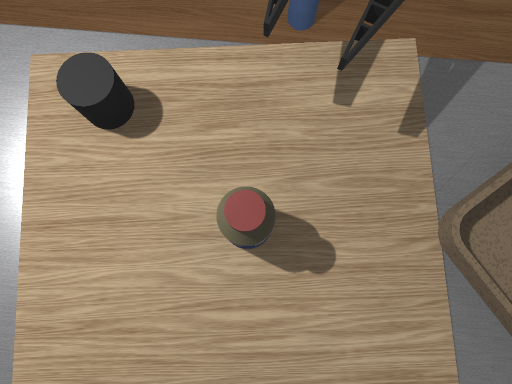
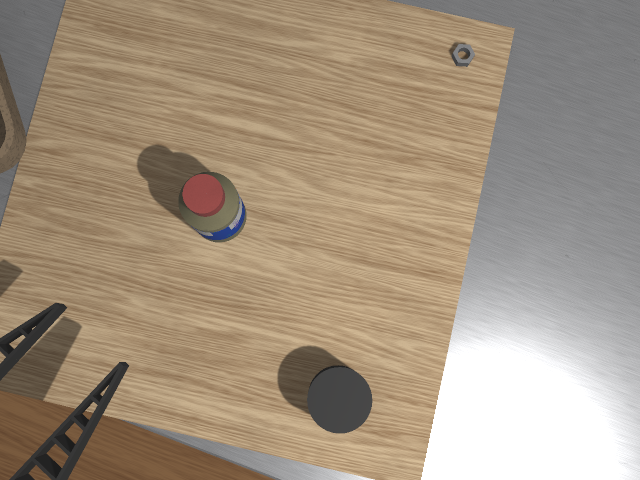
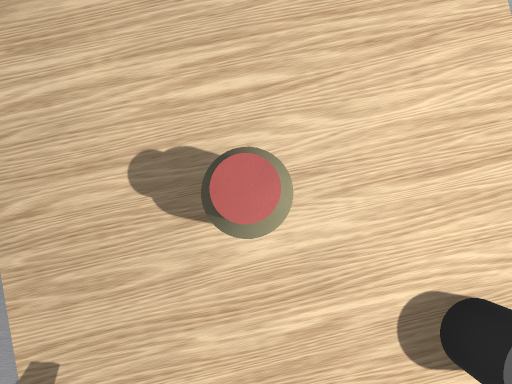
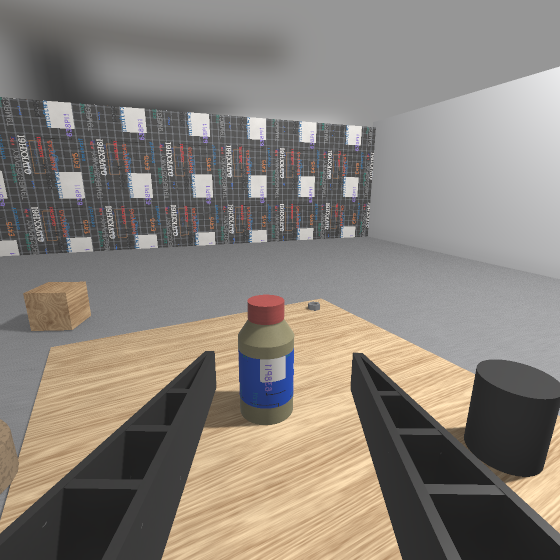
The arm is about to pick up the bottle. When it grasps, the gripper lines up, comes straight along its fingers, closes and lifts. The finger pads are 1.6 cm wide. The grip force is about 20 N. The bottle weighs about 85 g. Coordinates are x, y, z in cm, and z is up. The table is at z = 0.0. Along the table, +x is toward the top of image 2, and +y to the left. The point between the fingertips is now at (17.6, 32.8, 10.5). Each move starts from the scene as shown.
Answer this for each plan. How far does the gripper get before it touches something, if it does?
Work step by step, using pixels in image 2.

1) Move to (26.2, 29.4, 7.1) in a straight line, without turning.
Path of the gripper's tip: (92, 334) to (157, 215)
Height above the table: 10.5 cm to 7.1 cm
Nothing is in the way.
Answer: All the way

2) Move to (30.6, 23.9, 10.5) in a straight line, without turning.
Path of the gripper's tip: (92, 334) to (229, 142)
Height above the table: 10.5 cm to 10.5 cm
Nothing is in the way.
Answer: All the way

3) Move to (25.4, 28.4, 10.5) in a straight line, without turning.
Path of the gripper's tip: (92, 334) to (162, 218)
Height above the table: 10.5 cm to 10.5 cm
Nothing is in the way.
Answer: All the way
